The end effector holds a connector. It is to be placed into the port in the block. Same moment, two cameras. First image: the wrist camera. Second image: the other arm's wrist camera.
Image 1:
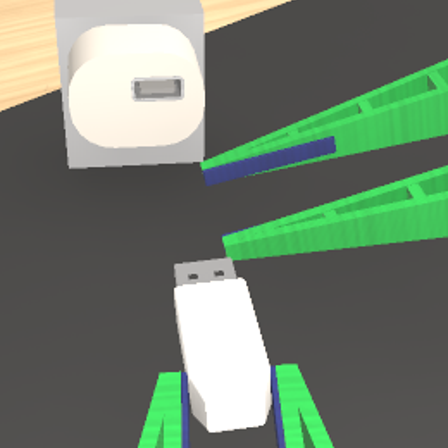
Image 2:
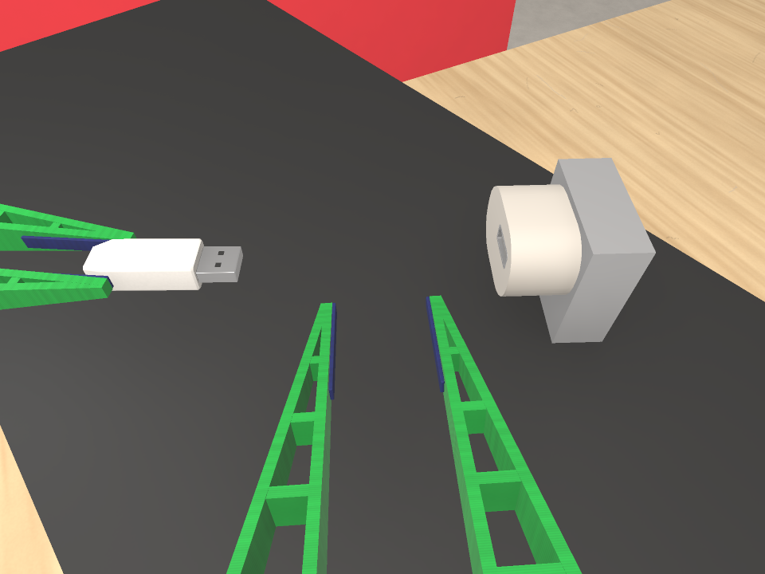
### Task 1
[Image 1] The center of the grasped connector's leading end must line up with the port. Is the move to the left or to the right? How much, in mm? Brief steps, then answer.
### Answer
Tip at (203, 269), port at (157, 89)
Gap along the axis ≈ 83.5 mm
Pushed straight in, it lands at (166, 97)
Its miss has a component of 7.0 px to the right
Scale that way ≈ 3.65 px/mm
Offset = 7.0 / 3.65 = 1.9 mm
Answer: 1.9 mm left
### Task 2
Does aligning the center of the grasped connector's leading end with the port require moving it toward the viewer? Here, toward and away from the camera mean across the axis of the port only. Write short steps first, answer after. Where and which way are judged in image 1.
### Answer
Image 1: tip at (203, 269), port at (157, 89)
Image 2: tip at (239, 263), port at (502, 246)
Let g be the gap along the axis, d the offset away from image 1's camera, and s the offset to the right in image 1
s ≈ 1.9 mm
In image 1 it looks 37.2 mm out along the axis: 0.41 g + 0.91 d - 0.01 s = 37.2
In image 2 it looks 81.2 mm out along the axis: 0.97 g + 0.14 d - 0.18 s = 81.2
Solving: g = 83.6 mm, d = 3.2 mm
Answer: Yes
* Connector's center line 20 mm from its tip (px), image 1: (216, 325)
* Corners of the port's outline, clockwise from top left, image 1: (134, 80), (181, 79), (181, 97), (135, 98)
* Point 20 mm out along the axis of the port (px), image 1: (164, 121)
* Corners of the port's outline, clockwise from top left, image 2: (500, 226), (507, 255), (504, 266), (497, 237)
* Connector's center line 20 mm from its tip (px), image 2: (175, 264)
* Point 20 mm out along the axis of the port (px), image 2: (439, 247)
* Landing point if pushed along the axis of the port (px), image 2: (501, 257)
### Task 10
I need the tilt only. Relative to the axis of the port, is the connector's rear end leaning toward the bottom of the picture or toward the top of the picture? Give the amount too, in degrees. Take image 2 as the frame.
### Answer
1 degree up
